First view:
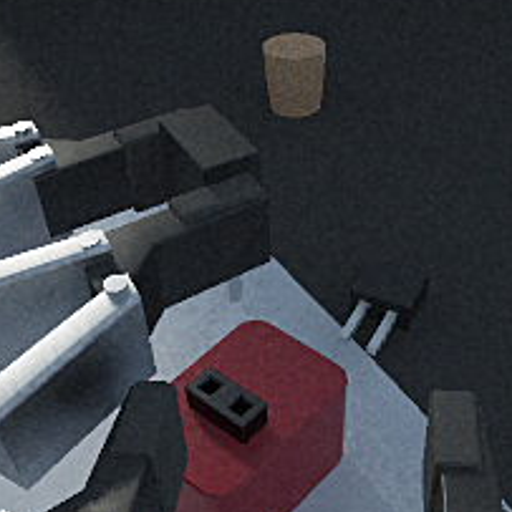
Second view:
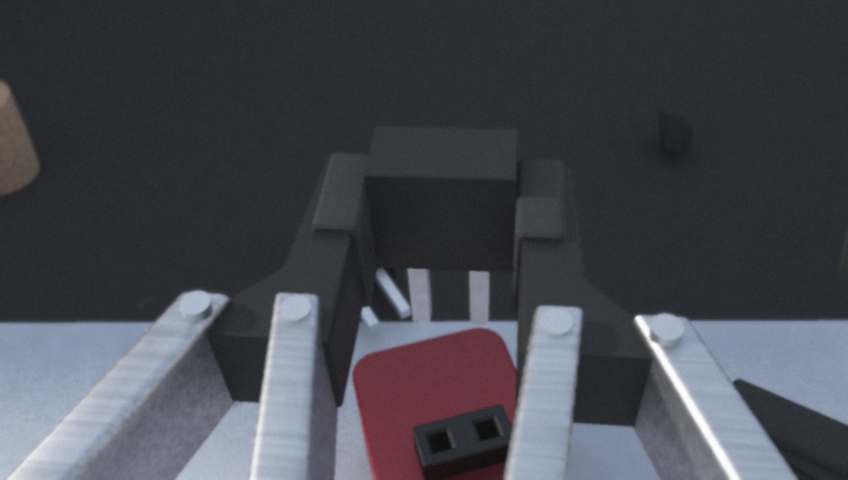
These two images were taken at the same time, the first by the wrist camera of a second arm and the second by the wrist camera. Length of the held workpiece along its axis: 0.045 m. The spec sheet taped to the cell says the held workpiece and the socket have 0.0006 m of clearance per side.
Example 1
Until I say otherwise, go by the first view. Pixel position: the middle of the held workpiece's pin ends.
x=222, y=283
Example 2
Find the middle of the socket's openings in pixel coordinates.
x=225, y=395
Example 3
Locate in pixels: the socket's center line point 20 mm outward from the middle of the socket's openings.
x=219, y=348
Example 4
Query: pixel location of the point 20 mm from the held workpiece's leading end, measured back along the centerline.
x=216, y=221
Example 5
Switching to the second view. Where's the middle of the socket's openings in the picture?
x=463, y=433
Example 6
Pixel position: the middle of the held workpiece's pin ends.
x=450, y=316
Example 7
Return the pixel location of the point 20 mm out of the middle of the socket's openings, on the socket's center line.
x=462, y=387
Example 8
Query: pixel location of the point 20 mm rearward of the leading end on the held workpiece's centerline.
x=447, y=251
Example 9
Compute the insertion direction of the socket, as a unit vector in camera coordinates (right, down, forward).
[0.05, 0.69, 0.72]
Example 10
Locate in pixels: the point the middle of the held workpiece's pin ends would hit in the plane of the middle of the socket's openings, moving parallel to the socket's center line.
x=454, y=418
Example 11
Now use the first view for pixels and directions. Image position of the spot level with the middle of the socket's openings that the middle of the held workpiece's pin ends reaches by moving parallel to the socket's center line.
x=233, y=383
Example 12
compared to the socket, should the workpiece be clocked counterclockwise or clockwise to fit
counterclockwise
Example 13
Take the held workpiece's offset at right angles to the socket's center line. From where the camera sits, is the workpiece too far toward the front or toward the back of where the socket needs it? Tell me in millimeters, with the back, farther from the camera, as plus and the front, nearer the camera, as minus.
+3.9 mm
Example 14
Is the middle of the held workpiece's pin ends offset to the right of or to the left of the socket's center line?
right
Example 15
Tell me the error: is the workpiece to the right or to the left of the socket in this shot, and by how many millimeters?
To the right, 3.0 millimeters
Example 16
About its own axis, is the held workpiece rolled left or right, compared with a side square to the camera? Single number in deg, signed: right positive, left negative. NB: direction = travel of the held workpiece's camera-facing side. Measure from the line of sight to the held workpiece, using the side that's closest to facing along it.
22
